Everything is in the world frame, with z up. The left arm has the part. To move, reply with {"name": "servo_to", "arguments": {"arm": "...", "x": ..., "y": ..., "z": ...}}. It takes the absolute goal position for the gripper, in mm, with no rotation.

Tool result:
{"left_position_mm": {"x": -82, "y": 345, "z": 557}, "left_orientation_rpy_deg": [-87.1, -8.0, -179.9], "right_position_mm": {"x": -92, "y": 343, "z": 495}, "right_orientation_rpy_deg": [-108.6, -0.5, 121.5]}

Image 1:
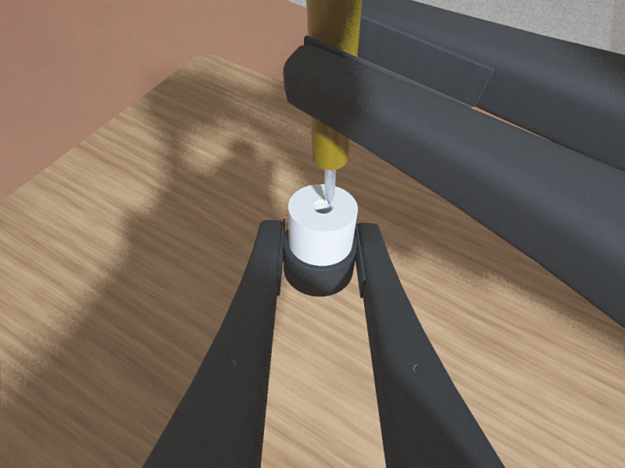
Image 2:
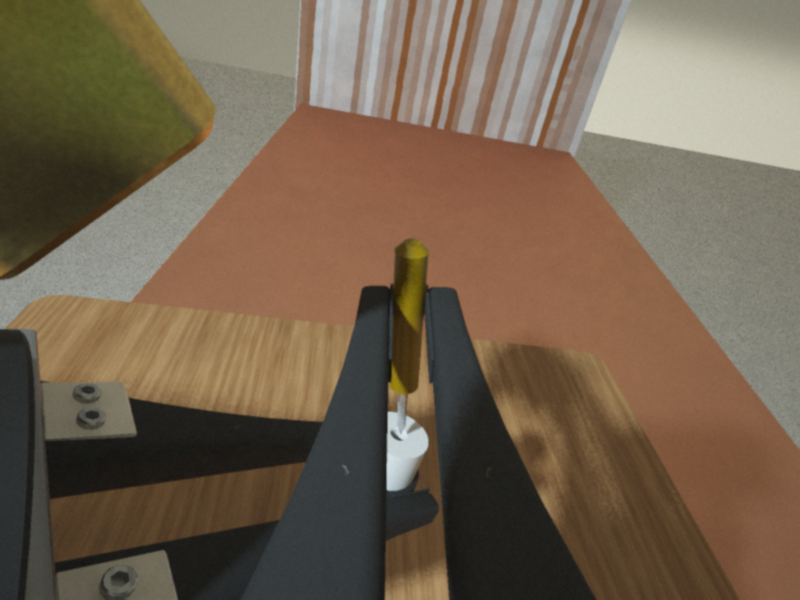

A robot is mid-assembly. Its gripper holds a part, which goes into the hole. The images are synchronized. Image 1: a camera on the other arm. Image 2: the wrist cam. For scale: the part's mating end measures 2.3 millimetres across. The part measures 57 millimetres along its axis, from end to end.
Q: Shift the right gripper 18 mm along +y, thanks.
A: {"name": "servo_to", "arguments": {"arm": "right", "x": -92, "y": 361, "z": 495}}
